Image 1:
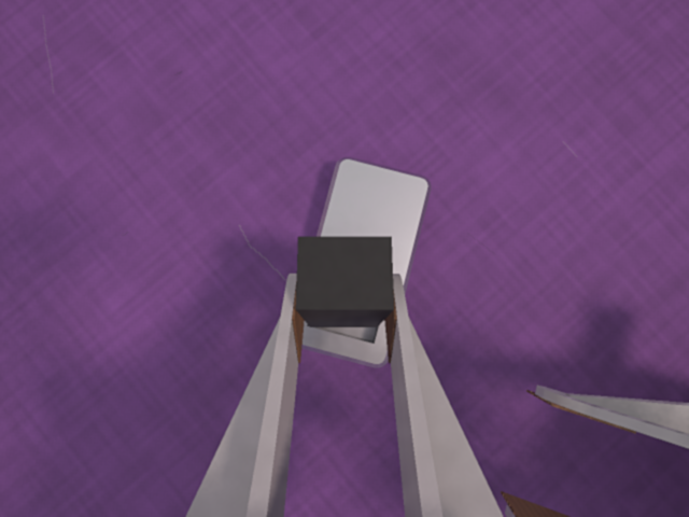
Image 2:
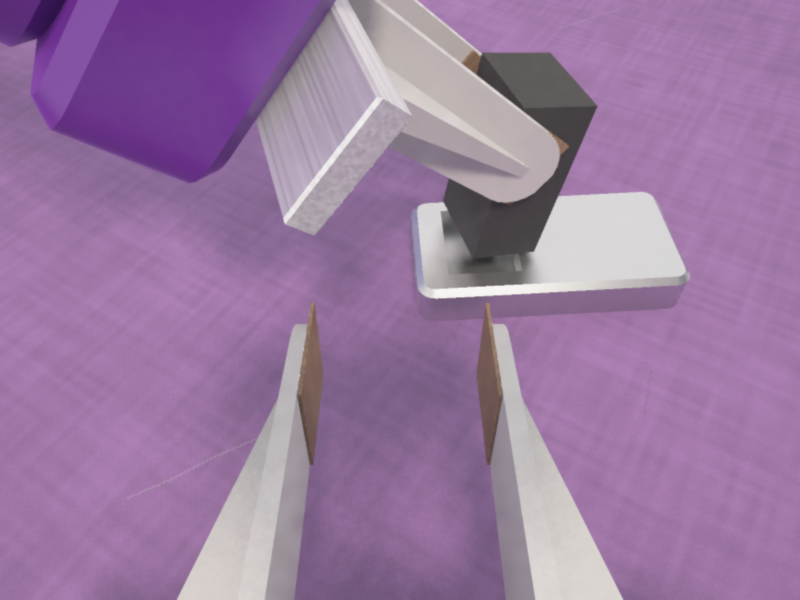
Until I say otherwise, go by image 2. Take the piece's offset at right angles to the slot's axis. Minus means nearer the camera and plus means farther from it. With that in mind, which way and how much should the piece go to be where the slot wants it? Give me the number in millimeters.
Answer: -2.7 mm
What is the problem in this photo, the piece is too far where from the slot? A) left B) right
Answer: B
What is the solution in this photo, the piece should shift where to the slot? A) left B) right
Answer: A
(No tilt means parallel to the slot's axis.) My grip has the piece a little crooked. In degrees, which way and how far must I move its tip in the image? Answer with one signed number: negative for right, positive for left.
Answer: -10°
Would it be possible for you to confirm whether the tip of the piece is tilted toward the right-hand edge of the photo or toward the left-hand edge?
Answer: It is tilted toward the left-hand edge.
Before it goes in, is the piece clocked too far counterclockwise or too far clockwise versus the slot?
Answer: counterclockwise
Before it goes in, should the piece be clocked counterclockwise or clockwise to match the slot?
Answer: clockwise
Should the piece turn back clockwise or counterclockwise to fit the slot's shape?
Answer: clockwise
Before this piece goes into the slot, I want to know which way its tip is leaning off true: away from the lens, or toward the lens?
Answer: Toward the lens
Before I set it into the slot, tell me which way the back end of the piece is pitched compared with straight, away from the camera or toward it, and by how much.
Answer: Away from the camera by 4°
